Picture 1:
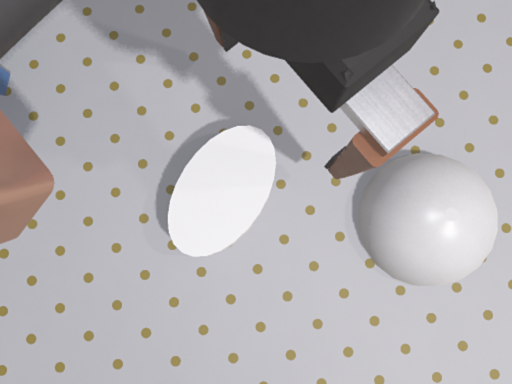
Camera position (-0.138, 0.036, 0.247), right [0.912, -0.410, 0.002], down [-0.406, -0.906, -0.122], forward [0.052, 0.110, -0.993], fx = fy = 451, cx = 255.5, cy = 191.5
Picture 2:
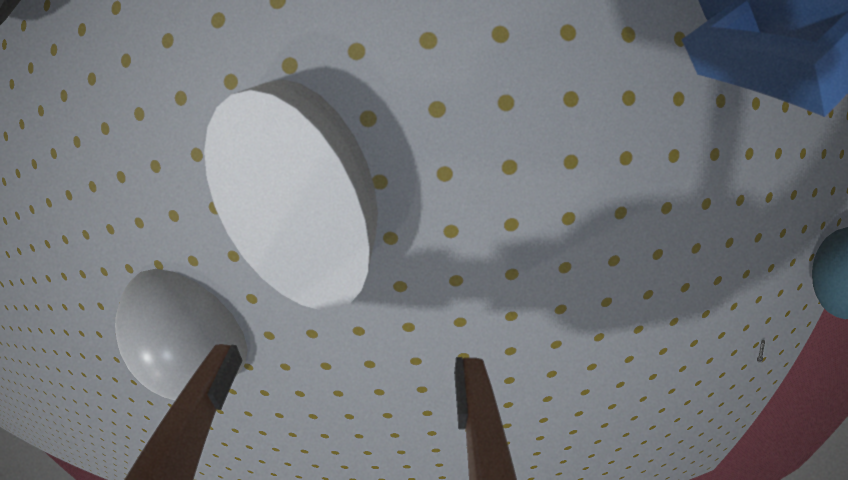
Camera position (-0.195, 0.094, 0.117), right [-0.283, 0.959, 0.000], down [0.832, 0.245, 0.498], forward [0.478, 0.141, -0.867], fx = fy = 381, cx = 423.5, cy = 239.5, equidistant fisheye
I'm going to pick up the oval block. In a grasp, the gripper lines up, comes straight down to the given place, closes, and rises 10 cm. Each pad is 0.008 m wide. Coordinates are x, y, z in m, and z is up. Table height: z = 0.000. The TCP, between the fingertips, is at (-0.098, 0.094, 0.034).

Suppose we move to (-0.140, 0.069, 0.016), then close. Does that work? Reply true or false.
true
